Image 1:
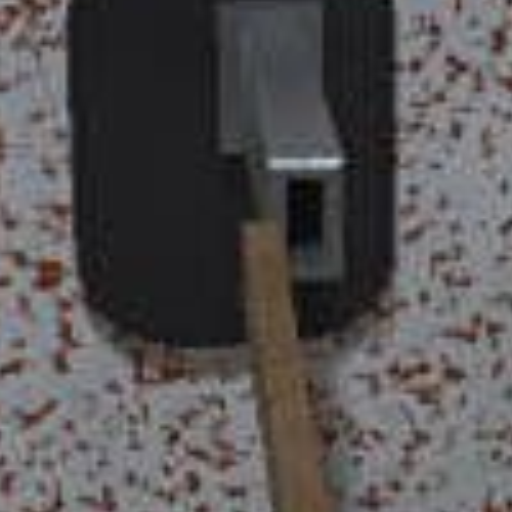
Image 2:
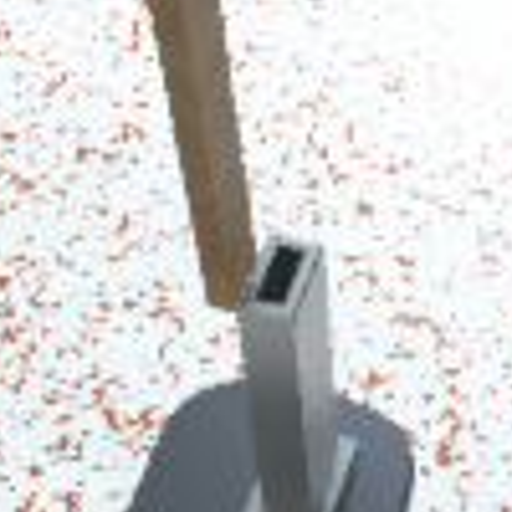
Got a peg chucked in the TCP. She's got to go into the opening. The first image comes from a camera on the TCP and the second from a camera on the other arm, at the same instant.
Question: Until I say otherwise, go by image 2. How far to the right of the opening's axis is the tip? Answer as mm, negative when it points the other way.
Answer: -4.9

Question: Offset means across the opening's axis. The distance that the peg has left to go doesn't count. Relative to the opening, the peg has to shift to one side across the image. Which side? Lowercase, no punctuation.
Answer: right

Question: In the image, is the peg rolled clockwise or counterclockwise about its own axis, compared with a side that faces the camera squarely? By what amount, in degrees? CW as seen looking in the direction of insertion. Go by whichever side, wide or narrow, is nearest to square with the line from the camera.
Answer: 26° clockwise

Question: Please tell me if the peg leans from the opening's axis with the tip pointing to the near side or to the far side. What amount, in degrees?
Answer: 1° to the far side
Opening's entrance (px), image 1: (306, 222)
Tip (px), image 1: (260, 264)
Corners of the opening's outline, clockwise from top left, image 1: (287, 179), (325, 178), (326, 264), (288, 265)
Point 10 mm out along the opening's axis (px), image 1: (317, 267)
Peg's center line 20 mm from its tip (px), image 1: (276, 369)
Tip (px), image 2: (232, 282)
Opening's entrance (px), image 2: (280, 274)
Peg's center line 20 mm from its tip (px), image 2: (209, 144)
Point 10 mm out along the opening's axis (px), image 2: (274, 208)
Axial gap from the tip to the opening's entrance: 1.2 mm
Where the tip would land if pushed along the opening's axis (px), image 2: (233, 289)
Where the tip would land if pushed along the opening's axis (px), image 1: (259, 259)
